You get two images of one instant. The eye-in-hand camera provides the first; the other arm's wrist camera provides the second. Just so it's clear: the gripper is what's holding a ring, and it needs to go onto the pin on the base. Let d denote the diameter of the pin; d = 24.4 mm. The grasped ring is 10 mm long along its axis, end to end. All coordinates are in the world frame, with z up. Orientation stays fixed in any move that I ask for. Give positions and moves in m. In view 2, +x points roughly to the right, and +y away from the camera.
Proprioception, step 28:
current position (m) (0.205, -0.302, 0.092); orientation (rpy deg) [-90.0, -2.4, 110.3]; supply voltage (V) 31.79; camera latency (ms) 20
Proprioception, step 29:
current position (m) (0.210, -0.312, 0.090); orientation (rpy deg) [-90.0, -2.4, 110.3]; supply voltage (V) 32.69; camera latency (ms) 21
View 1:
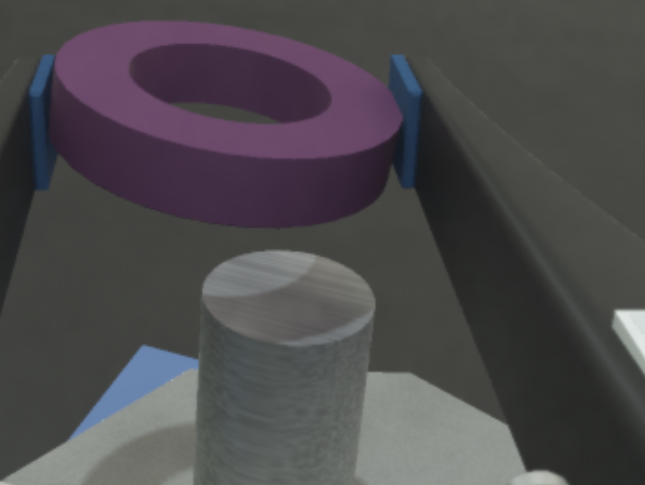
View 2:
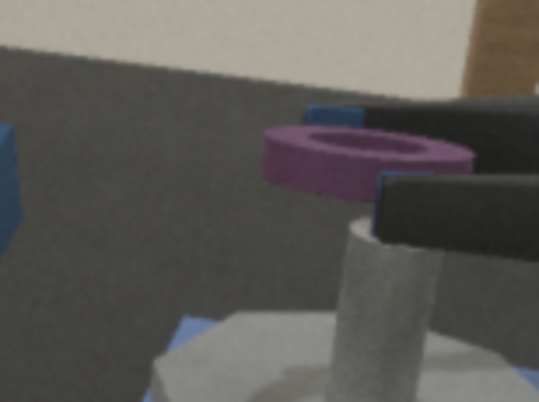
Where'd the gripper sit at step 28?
(0.205, -0.302, 0.092)

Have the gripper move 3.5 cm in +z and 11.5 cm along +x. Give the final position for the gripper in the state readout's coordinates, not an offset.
(0.325, -0.312, 0.125)
